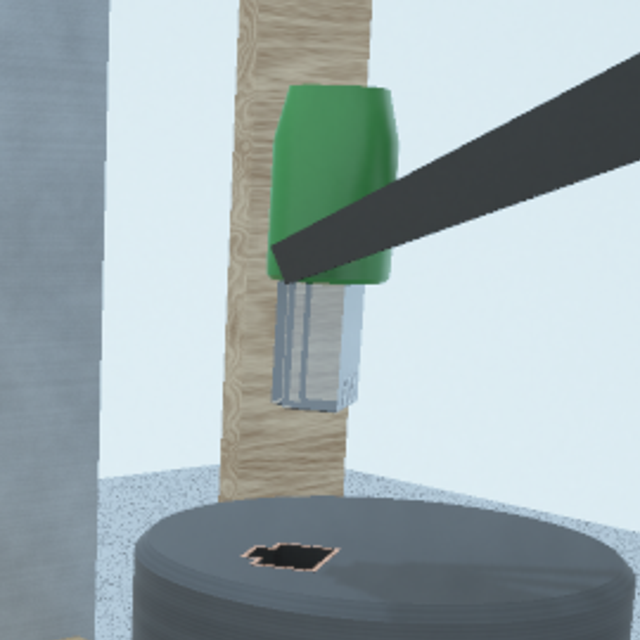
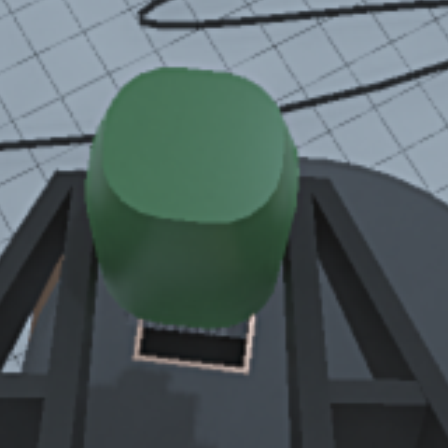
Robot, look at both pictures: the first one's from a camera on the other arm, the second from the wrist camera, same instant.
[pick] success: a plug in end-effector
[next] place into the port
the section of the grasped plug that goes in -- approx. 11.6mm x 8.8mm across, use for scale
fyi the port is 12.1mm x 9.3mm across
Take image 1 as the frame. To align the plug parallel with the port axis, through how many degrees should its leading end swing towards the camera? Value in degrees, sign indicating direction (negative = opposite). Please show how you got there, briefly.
If it were straight, the plug would be seen about 82° from end-on
It's seen about 83° from end-on
Its top leans 83 - 82 = 1° further from the camera, so its leading end points nearer to the camera
Final answer: -1
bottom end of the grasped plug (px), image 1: (320,405)
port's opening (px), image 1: (296,556)
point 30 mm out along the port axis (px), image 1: (308,313)
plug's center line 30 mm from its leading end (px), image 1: (336,150)
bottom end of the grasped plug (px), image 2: (190,300)
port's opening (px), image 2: (195,332)
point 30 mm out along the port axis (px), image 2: (194,243)
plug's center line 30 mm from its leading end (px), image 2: (192,183)
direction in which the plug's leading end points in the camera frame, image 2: [-0.05, 0.26, 0.97]
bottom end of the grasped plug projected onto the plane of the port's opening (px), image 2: (191,349)
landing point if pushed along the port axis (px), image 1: (311,558)
